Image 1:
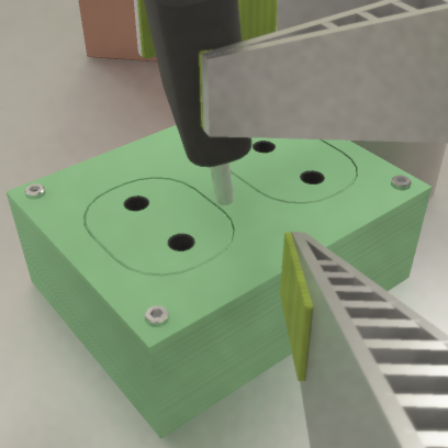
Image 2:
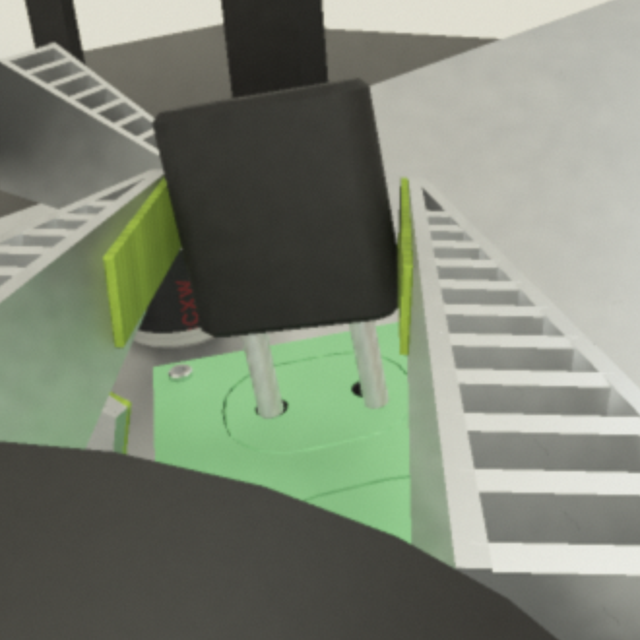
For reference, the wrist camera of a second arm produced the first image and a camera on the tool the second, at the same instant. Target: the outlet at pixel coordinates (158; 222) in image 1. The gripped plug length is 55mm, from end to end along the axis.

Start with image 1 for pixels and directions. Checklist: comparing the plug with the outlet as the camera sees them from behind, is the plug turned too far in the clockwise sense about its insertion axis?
Yes

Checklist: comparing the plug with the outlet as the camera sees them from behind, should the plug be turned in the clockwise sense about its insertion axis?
No

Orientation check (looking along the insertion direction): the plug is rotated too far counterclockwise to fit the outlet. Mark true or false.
False

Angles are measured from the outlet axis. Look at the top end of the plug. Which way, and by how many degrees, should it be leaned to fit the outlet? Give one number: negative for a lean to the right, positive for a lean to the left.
-7°

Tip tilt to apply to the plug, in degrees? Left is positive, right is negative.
+7°

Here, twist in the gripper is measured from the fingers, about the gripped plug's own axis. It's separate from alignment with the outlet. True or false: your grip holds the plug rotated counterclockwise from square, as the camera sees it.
False

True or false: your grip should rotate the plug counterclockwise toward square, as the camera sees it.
True

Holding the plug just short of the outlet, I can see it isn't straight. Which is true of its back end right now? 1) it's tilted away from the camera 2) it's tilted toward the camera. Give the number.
2

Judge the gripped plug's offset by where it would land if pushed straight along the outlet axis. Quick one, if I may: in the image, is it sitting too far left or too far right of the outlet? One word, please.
right

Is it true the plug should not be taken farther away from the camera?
Yes

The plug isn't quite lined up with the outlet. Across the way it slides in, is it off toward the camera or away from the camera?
away

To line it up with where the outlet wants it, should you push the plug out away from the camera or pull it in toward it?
Pull in
